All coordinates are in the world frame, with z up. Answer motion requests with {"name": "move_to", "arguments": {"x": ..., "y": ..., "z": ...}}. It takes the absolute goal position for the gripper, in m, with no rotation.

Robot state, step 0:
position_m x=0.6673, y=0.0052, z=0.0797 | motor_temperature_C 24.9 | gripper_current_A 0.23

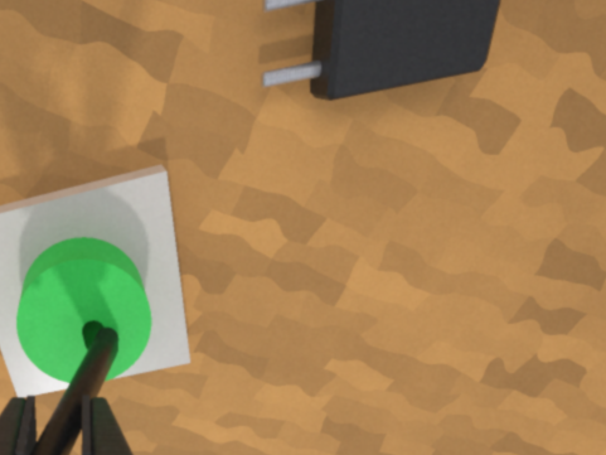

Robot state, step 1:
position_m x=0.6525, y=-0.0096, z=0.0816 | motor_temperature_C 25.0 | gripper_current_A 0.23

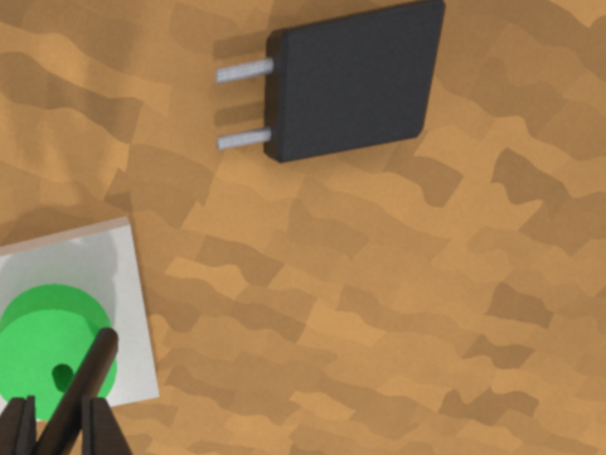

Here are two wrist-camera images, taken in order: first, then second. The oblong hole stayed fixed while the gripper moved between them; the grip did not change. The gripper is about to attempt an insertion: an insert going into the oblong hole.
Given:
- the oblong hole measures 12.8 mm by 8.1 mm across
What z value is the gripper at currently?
0.0816 m
